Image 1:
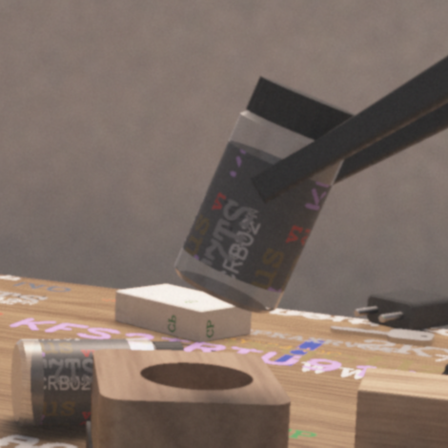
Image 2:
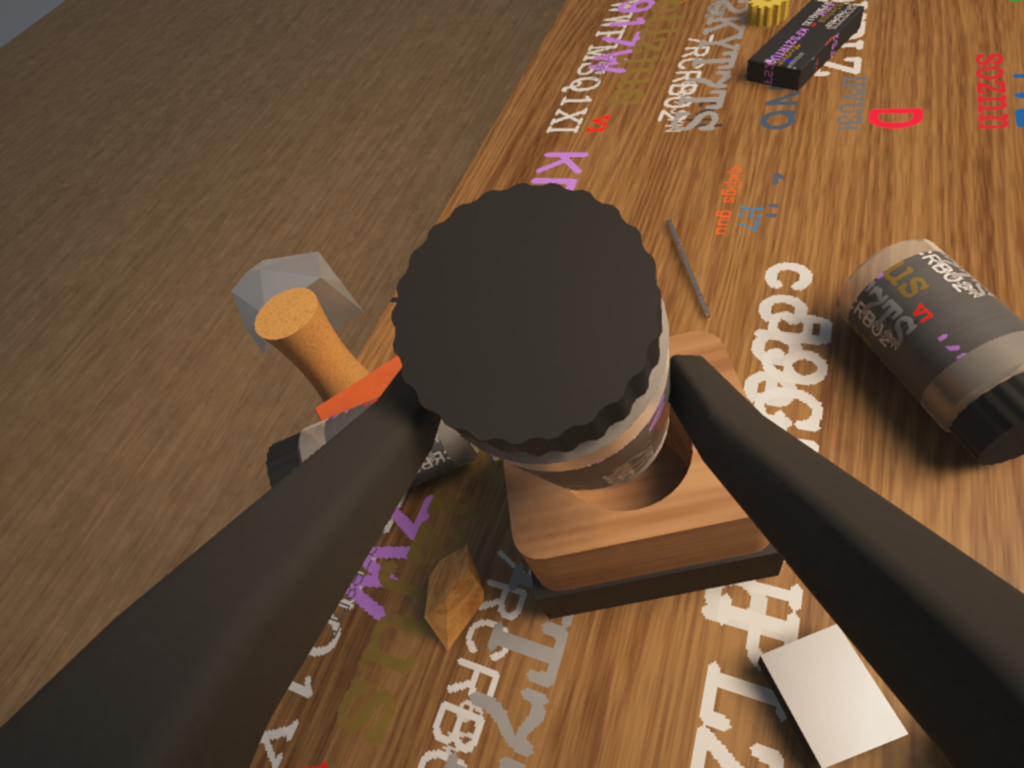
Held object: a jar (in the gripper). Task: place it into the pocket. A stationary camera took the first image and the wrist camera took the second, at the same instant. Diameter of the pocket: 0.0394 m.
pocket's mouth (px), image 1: (196, 375)
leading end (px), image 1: (222, 291)
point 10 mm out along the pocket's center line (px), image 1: (197, 347)
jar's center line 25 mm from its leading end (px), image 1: (252, 225)
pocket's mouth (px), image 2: (621, 446)
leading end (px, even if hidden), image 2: (589, 414)
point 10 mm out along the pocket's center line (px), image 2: (618, 429)
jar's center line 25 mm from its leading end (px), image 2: (573, 390)
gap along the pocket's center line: 31.3 mm
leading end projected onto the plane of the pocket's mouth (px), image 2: (604, 472)
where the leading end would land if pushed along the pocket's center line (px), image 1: (218, 381)

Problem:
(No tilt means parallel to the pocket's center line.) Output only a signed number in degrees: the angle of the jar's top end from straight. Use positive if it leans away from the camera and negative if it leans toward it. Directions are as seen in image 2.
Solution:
-20

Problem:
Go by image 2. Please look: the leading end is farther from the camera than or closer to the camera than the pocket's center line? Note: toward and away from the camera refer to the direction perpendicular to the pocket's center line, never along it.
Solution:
closer

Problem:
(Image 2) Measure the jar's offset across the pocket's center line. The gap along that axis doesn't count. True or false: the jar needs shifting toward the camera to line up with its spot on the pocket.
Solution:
False
